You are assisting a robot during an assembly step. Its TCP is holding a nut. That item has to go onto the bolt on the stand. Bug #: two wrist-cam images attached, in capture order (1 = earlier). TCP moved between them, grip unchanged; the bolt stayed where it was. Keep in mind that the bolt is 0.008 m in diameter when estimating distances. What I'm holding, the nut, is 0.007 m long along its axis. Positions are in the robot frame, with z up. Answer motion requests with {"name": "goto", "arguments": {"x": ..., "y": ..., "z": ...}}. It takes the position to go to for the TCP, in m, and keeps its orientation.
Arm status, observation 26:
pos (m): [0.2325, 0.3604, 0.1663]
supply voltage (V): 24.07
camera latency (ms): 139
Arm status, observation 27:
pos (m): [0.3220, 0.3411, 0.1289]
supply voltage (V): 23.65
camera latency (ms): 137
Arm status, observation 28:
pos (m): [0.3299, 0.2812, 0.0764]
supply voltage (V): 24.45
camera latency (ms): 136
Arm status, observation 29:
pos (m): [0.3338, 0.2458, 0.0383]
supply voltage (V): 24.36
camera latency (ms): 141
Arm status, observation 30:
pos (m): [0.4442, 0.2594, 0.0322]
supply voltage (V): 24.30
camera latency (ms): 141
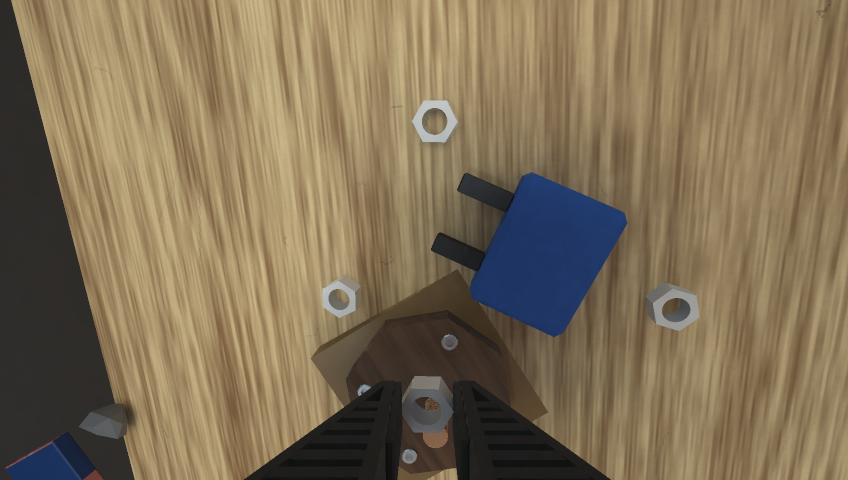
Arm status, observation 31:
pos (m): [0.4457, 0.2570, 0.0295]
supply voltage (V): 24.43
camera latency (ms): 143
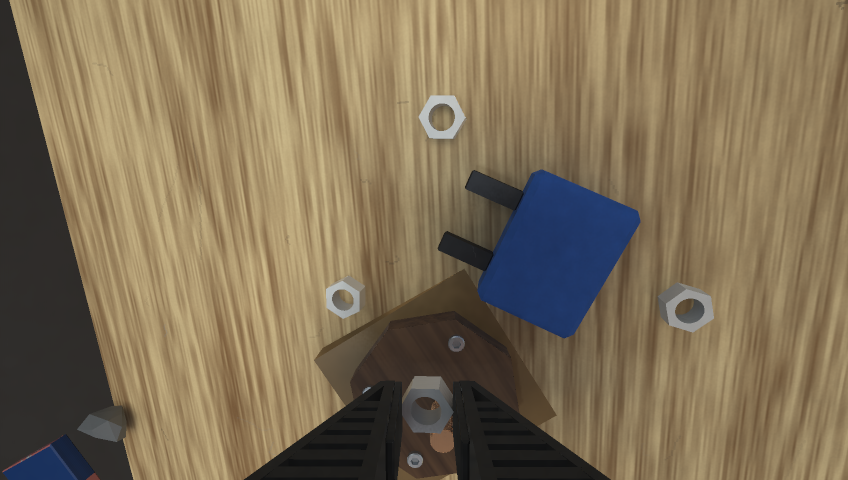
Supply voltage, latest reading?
24.43 V
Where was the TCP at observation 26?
[0.2325, 0.3604, 0.1663]
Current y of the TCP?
0.2570 m
